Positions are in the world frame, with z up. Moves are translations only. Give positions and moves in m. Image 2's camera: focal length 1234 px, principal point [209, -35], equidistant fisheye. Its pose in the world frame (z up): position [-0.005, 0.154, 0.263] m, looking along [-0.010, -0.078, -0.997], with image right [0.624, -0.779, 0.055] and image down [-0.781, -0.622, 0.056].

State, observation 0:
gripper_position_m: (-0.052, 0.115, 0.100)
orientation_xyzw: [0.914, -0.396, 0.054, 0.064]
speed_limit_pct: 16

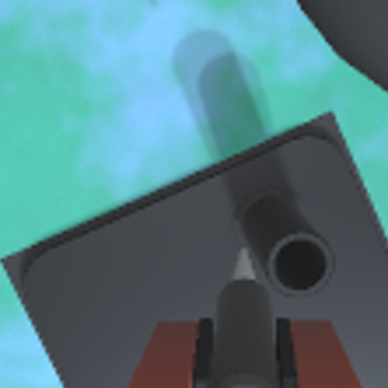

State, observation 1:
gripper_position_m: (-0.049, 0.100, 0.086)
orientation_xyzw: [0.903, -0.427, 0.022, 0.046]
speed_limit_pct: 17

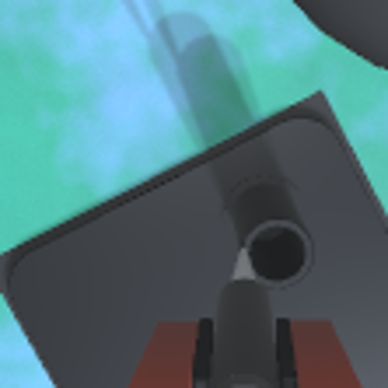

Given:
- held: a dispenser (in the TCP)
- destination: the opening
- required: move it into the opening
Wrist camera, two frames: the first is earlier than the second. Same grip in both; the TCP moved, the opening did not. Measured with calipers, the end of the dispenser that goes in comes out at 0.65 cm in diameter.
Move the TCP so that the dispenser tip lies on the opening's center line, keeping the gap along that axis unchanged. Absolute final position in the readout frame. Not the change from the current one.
(-0.045, 0.094, 0.086)
